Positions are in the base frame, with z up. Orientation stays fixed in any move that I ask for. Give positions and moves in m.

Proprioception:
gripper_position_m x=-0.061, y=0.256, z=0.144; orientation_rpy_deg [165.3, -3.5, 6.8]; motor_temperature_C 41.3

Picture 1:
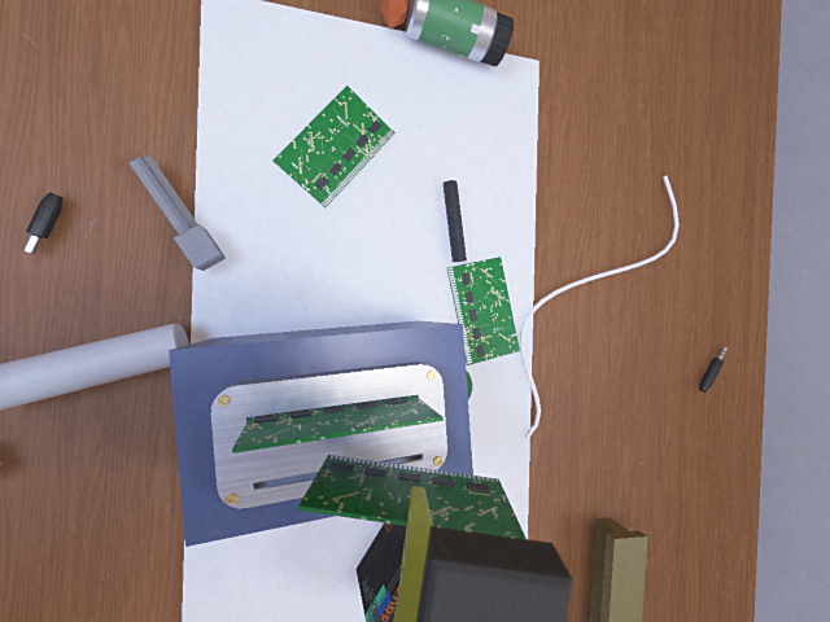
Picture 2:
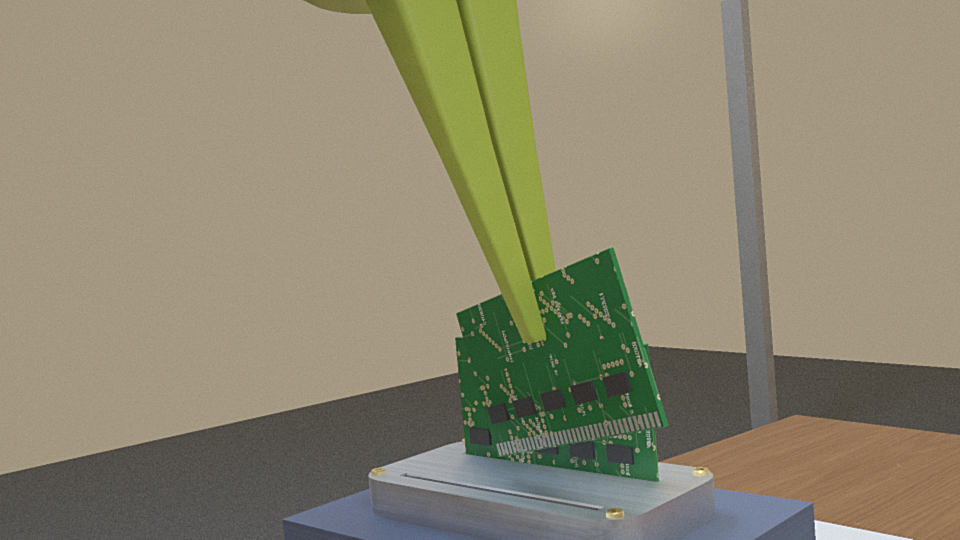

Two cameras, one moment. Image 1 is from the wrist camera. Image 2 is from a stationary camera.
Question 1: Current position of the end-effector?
x=-0.061, y=0.256, z=0.144
